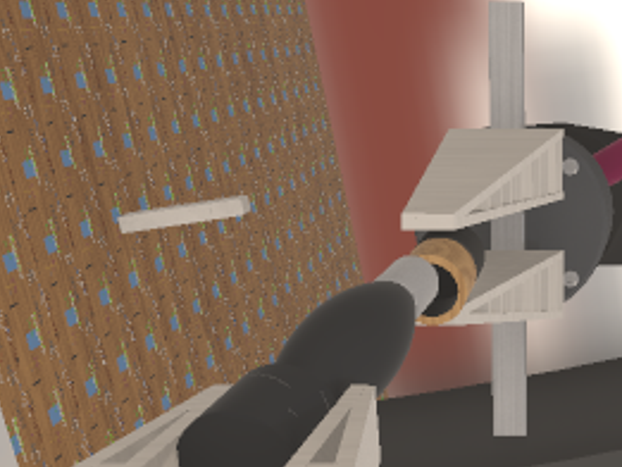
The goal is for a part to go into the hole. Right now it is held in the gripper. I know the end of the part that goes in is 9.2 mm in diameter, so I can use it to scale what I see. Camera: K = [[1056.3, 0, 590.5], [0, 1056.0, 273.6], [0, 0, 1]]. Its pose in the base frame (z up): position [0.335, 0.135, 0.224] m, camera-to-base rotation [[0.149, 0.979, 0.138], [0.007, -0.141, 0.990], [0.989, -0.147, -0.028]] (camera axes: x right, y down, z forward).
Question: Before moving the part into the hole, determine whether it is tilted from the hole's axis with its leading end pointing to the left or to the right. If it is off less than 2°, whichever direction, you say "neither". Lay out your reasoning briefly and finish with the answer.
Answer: Leading end at (413, 280)
50 mm back along its center line: (299, 402)
If it were straight, that would be at (329, 403)
The difference has a component of 30.5 px to the left
At about 7.77 px/mm, that's 30.5 / 7.77 = 3.9 mm
Its rear end leans asin(3.9 / 50) = 4° that way, so its leading end points to the right
Final answer: right

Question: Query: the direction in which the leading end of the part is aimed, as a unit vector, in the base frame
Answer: [-0.15, 0.98, 0.15]

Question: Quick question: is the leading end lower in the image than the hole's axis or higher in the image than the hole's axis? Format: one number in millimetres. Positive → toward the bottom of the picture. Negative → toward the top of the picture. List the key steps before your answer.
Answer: Leading end at (413, 280), hole at (429, 290)
Gap along the axis ≈ 12.1 mm
Pushed straight in, it lands at (427, 259)
Its miss has a component of 30.4 px toward the top of the picture
Scale that way ≈ 5.19 px/mm
Offset = 30.4 / 5.19 = 5.9 mm
Final answer: -5.9

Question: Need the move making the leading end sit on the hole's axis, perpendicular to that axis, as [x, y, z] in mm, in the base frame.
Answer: [5.7, 1.0, -0.8]

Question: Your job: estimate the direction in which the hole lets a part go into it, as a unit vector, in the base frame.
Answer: [-0.16, 0.98, 0.07]

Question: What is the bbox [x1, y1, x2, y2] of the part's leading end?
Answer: [389, 256, 438, 304]

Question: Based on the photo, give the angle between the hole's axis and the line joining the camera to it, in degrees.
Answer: 22°

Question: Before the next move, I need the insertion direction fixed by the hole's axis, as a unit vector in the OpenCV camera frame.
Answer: [0.05, -0.31, 0.95]

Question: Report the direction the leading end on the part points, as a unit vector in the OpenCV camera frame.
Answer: [0.13, -0.31, 0.94]

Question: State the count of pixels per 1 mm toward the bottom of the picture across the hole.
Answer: 5.1
